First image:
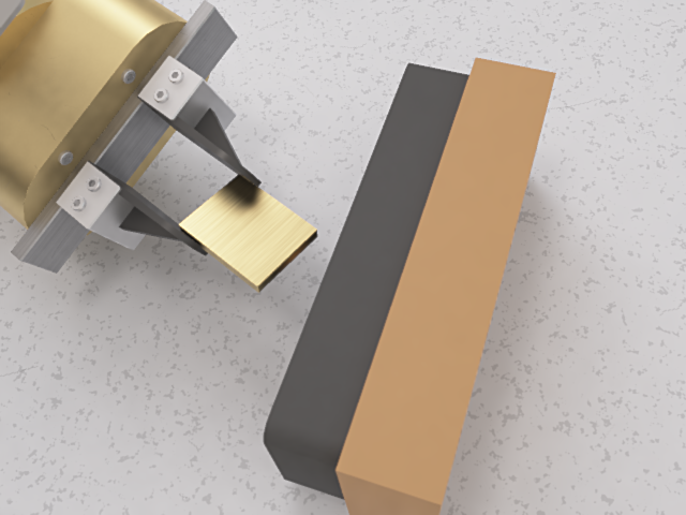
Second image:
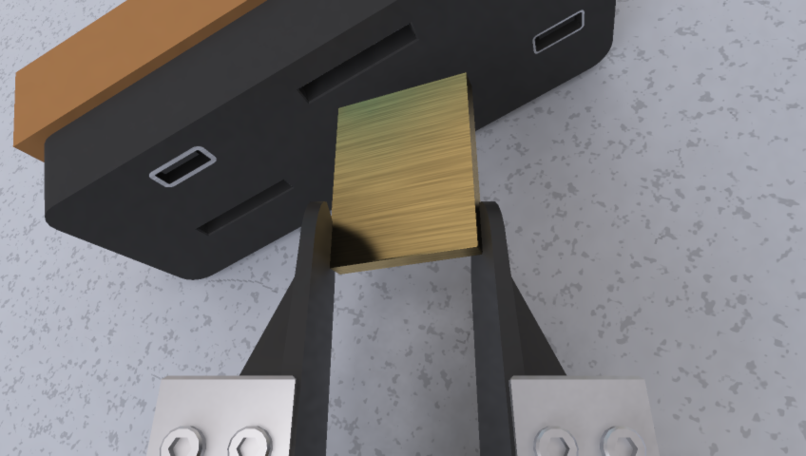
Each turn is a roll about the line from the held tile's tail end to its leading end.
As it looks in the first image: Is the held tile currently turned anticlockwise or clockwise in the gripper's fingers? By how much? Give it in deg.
clockwise, 23 deg

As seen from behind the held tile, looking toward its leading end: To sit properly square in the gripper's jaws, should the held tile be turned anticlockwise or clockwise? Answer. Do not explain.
clockwise

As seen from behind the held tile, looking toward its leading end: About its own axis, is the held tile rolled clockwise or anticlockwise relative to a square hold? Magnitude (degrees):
anticlockwise, 23 deg

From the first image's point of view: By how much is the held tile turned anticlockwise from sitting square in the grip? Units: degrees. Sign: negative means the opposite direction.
-23
